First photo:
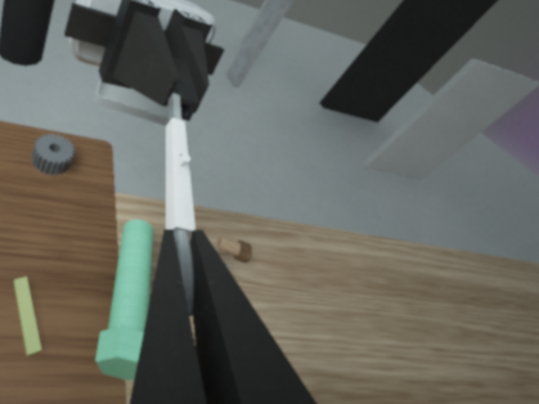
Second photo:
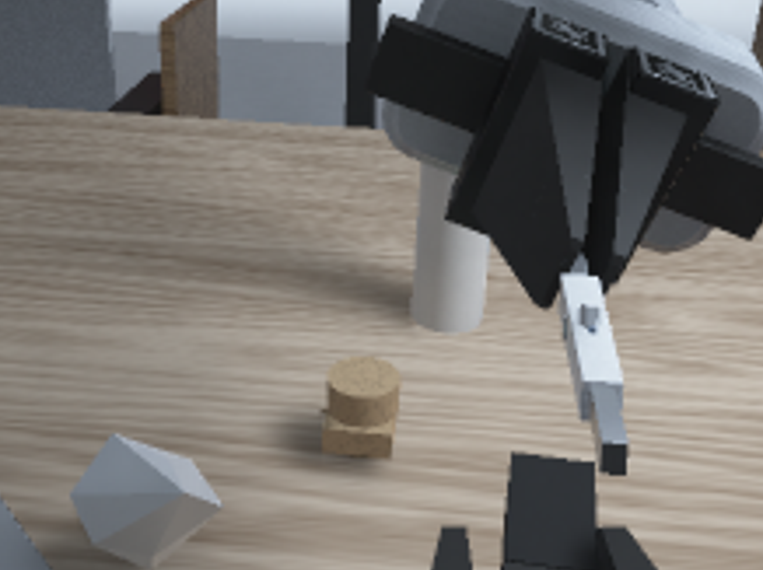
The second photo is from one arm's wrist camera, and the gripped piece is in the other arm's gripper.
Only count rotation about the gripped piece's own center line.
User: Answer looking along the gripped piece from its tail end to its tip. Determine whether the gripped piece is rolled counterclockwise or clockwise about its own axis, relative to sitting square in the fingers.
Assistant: clockwise
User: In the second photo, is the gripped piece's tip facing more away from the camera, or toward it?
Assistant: toward
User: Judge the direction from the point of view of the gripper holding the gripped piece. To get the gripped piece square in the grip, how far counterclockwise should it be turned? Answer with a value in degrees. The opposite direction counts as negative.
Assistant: 20
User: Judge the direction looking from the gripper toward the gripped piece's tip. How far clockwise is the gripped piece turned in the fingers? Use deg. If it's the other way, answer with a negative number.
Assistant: 20
